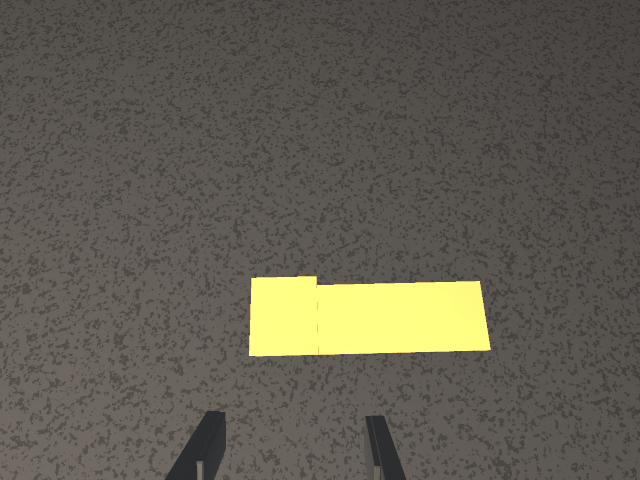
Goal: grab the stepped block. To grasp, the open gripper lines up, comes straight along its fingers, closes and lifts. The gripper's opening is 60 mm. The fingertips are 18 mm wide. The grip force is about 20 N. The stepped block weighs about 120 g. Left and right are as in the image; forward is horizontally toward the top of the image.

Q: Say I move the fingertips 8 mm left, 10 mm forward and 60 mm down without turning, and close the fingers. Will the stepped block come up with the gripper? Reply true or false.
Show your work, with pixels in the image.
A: Open fingertips: (238, 391) and (338, 394)
Their height above the table: 9 mm
Way in: clear.
Between the pads: nothing. They close 14 mm to the side of it.
Answer: false

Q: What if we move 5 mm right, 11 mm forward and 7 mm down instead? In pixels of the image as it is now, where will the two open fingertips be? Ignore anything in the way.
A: (241, 401) and (371, 405)

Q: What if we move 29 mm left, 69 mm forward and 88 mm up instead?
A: (56, 204) and (283, 210)

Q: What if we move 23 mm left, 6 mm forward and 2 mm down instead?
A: (177, 414) and (311, 418)
